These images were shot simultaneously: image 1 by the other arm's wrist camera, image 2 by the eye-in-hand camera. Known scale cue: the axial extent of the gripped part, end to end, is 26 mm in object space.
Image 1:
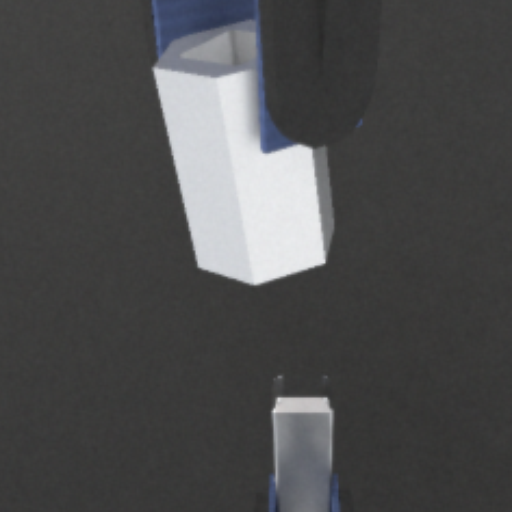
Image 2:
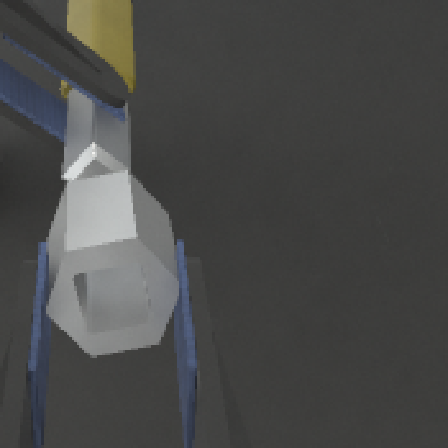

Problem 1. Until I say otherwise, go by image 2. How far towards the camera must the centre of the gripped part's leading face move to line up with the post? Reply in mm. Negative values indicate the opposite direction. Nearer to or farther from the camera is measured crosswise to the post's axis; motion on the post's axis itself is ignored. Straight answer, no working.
-4.2

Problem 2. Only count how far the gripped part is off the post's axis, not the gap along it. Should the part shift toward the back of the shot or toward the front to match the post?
Toward the back

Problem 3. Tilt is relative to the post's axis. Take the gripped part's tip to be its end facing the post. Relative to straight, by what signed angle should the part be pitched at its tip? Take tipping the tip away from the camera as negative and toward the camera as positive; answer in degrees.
+7°

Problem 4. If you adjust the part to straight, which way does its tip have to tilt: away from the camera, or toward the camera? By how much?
Toward the camera, 7 degrees

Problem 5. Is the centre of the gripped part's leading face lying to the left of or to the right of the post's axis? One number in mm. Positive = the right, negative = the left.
2.0

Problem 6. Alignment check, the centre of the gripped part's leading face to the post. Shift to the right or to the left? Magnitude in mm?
left, 2.0 mm

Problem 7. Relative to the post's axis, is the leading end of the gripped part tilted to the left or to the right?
left

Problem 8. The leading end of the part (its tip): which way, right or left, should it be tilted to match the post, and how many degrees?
Right, 2°
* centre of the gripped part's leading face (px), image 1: [267, 248]
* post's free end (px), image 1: [302, 386]
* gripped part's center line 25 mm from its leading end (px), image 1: [236, 55]
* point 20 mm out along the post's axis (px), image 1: [300, 267]
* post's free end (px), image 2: [96, 179]
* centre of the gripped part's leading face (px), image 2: [107, 224]
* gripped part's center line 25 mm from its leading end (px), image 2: [113, 295]
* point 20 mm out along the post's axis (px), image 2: [95, 236]
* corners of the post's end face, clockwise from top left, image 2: [93, 152], [126, 176], [99, 205], [66, 181]
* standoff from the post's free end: 23.3 mm
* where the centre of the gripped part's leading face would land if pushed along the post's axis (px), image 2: [107, 158]
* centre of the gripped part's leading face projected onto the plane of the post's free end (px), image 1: [273, 390]
